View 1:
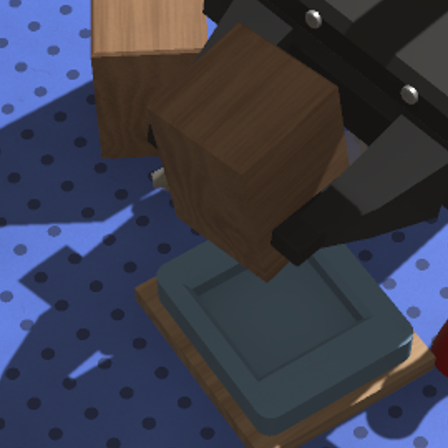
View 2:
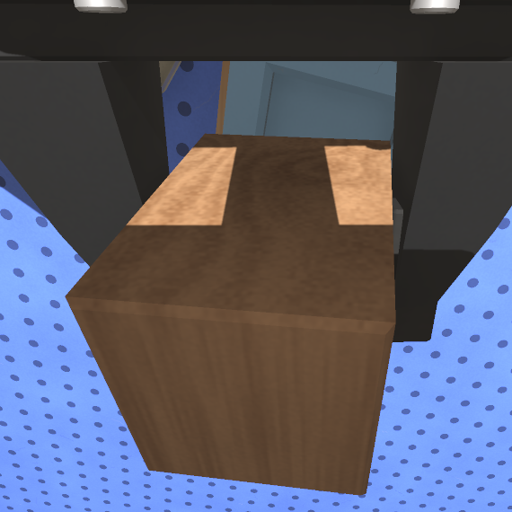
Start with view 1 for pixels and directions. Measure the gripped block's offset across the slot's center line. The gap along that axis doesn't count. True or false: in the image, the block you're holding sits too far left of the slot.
True

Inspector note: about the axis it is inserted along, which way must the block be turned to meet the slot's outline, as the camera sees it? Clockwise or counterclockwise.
clockwise

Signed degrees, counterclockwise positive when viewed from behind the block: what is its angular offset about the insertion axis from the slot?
+13

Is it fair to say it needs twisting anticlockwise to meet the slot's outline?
No

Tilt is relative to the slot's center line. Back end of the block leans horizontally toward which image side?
Left

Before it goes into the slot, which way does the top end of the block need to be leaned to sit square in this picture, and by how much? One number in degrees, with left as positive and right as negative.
-7°

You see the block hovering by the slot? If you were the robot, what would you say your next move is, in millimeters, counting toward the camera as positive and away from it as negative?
+2.9 mm
